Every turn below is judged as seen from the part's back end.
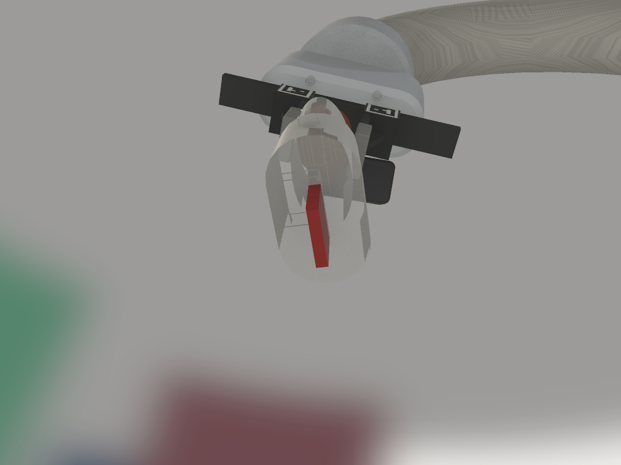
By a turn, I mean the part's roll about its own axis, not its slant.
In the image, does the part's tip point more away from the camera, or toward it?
Toward
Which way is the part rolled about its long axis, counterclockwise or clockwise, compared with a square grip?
Clockwise
